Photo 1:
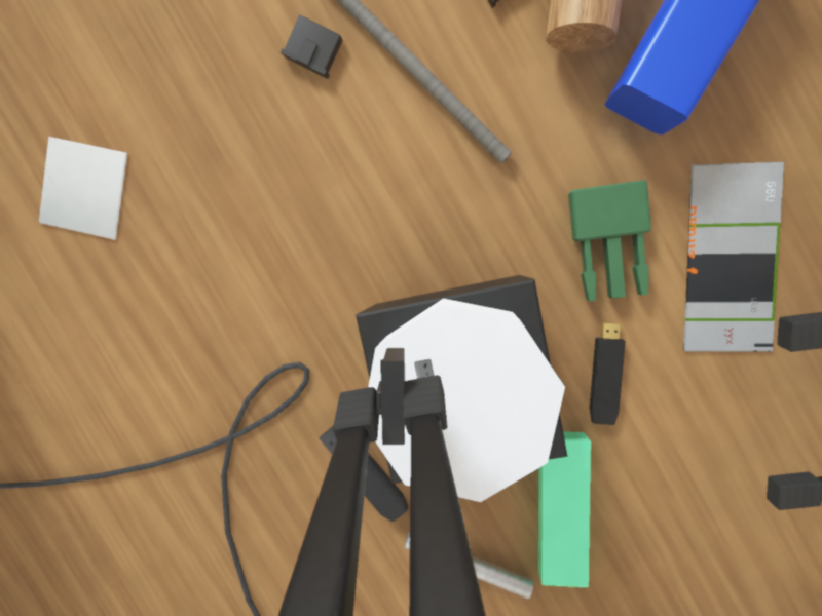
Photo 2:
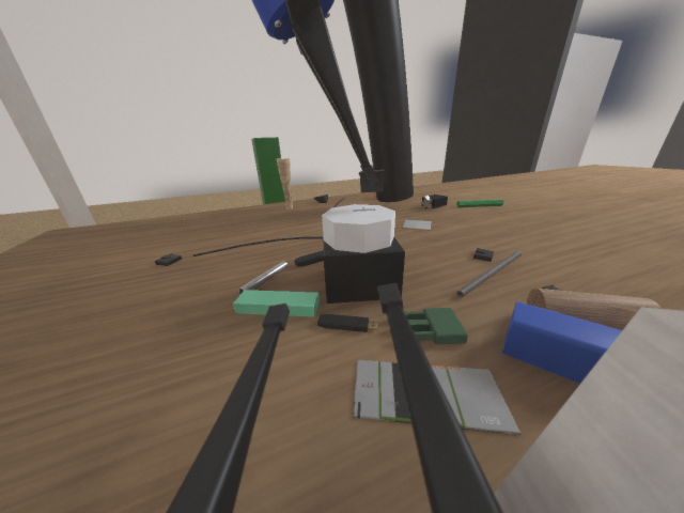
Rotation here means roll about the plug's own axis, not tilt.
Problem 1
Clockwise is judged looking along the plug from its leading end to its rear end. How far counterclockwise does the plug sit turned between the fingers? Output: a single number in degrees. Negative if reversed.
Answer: 11
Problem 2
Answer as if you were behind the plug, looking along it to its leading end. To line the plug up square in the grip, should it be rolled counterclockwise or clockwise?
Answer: Counterclockwise
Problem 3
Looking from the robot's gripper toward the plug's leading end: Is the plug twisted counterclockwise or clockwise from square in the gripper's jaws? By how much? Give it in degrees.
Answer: Clockwise, 11°
